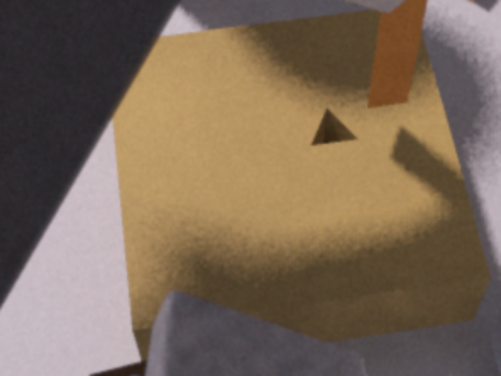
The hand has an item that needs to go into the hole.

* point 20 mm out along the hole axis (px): [336, 81]
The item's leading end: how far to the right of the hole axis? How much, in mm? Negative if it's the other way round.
11
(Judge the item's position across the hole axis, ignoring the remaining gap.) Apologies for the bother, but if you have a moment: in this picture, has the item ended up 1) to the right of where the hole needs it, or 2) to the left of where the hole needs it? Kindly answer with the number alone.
1
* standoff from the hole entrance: 12 mm
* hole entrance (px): [331, 130]
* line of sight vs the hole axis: 31 deg
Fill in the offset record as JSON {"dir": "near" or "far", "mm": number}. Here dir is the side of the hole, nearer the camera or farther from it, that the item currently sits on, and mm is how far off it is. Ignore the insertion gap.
{"dir": "far", "mm": 3}
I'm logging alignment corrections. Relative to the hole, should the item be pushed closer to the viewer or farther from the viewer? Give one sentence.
It should be pushed closer to the viewer.
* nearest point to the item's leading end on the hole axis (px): [334, 101]
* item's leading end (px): [384, 95]
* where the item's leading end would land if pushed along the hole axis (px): [380, 124]
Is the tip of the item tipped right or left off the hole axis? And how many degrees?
0 deg
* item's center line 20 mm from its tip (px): [393, 42]
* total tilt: 1 deg
